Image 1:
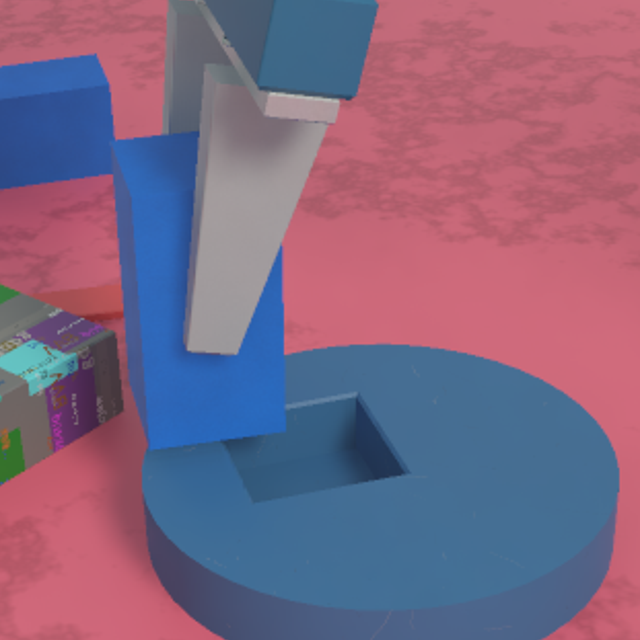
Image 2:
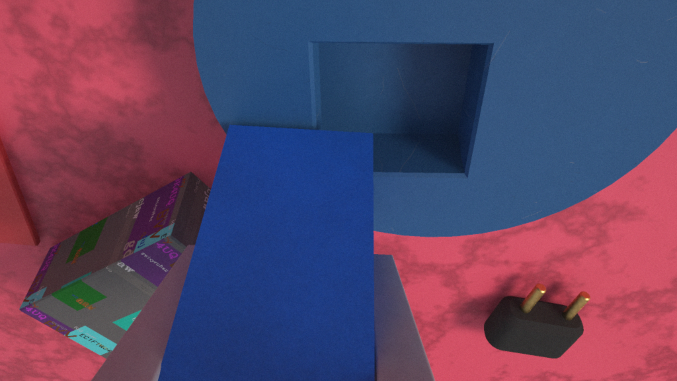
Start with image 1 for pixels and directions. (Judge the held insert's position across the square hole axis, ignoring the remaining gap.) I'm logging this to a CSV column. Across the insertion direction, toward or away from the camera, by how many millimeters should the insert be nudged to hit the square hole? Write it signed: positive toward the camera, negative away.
20
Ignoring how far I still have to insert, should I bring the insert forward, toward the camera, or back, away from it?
I should bring it forward.
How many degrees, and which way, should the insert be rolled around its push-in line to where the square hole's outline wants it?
3.1° counterclockwise.
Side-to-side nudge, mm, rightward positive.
29 mm
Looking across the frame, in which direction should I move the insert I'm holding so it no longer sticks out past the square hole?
To the right.
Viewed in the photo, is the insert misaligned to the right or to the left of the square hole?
Left
